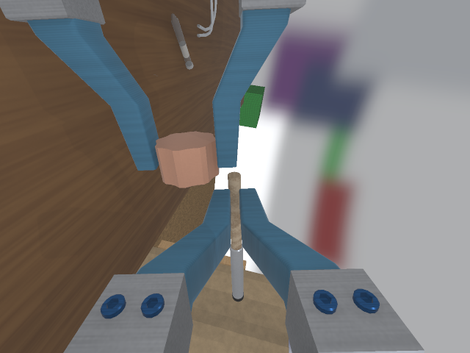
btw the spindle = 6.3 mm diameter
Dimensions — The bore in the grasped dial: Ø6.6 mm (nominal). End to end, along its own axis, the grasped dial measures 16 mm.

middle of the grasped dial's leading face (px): [191, 173]
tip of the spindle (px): [234, 174]
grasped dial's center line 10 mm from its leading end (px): [188, 153]
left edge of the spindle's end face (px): [227, 175]
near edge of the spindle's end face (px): [235, 177]
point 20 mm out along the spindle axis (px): [232, 134]
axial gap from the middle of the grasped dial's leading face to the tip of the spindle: 2.3 mm
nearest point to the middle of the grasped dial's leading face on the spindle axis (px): [234, 170]
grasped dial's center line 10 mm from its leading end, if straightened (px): [188, 153]
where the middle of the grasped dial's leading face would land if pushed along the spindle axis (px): [191, 178]
